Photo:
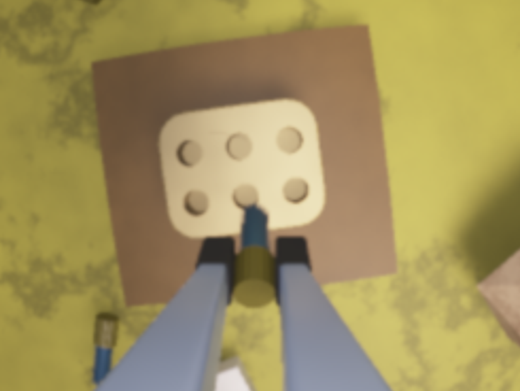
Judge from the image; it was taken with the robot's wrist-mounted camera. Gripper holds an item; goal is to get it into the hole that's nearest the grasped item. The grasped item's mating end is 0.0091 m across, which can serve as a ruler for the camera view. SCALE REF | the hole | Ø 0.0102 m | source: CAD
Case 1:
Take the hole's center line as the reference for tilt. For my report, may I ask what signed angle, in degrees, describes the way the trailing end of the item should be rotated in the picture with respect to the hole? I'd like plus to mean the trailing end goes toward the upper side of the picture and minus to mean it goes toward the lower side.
+30°
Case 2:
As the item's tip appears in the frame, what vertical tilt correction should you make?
Tip tilted down
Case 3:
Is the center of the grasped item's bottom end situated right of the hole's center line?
yes
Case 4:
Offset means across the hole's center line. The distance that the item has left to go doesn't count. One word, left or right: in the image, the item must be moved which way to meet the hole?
left
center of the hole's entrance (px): [245, 196]
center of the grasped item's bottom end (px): [255, 213]
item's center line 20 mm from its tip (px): [254, 255]
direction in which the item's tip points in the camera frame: [-0.02, -0.56, 0.83]
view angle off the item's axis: 37°
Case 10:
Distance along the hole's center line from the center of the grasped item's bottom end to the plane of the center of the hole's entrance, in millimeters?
Hard to tell from nearly end-on: probably 22 to 42 mm. A look from the side would help.
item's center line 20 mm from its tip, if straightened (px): [253, 222]
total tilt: 30°
